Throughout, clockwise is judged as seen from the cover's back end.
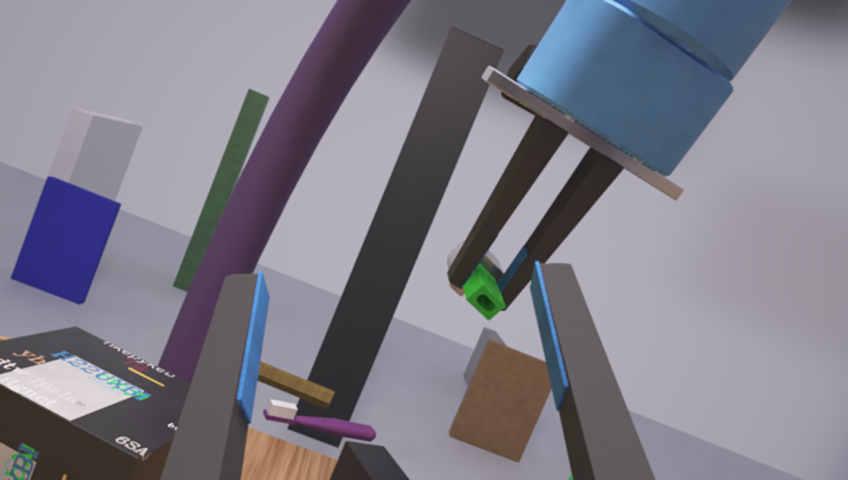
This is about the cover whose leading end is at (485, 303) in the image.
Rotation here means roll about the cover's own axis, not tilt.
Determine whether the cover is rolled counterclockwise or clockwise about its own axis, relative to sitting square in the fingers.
Counterclockwise
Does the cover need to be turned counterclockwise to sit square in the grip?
No
